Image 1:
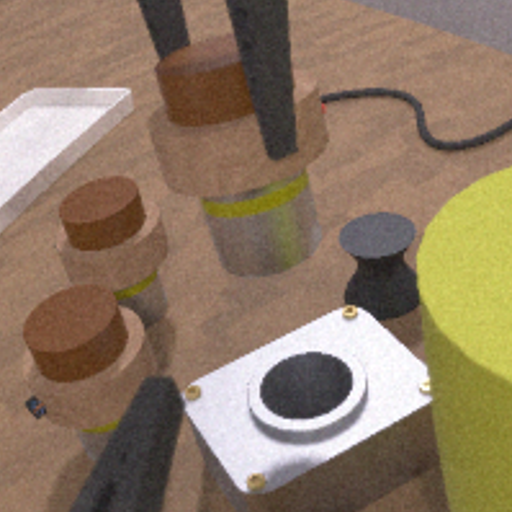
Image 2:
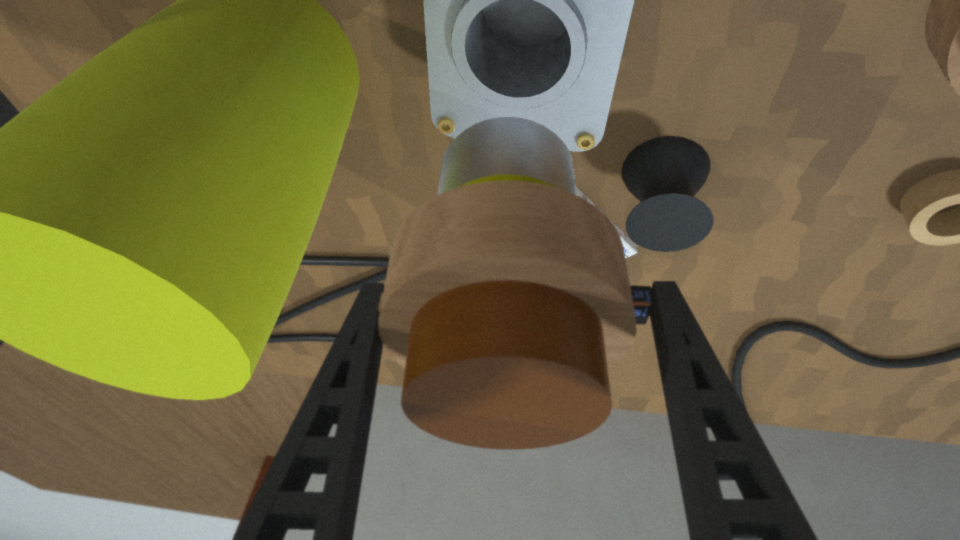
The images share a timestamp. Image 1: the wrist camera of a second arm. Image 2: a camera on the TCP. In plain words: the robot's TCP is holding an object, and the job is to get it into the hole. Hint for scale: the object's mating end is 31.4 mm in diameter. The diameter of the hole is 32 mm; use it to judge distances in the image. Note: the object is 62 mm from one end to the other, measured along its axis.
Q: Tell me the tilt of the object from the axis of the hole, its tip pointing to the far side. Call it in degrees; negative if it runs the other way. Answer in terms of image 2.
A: +1
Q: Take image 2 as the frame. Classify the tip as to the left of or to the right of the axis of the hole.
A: Right
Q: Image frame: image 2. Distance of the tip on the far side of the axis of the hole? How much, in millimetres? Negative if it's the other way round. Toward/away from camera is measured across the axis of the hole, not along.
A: -1
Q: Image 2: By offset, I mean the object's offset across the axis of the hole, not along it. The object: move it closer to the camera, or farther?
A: Farther
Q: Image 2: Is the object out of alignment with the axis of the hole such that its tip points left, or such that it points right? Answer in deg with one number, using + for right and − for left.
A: -7
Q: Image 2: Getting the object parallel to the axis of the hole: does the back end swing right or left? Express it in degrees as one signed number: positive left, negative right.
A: +7
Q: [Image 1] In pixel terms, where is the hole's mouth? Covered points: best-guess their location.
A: [306, 384]
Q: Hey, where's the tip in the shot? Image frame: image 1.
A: [271, 249]
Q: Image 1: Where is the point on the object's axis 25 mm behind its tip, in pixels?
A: [250, 174]
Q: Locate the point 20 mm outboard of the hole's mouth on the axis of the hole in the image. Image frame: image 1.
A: [296, 339]
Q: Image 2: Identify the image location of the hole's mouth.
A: [517, 51]
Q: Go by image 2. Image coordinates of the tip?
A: [506, 169]
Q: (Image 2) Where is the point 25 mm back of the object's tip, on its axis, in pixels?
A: [506, 247]
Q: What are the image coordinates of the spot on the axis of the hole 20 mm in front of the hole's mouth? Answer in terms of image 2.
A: [508, 89]
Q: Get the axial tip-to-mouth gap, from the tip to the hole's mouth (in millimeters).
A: 53
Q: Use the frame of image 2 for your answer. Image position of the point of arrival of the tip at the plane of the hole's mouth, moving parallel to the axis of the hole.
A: [530, 51]
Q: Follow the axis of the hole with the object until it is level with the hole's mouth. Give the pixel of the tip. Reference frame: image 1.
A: [300, 378]
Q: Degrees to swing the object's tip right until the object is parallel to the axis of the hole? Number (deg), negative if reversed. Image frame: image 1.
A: -3
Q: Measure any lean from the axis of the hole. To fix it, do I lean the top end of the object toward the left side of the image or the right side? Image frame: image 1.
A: Right side
